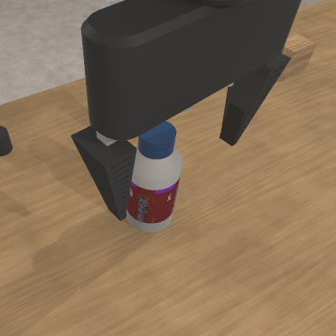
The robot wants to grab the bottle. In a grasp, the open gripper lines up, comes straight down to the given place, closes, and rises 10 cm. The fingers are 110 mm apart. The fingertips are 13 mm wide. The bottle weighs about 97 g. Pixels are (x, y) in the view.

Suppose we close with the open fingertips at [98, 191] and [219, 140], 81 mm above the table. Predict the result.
It slips out of the fingers as they lift.
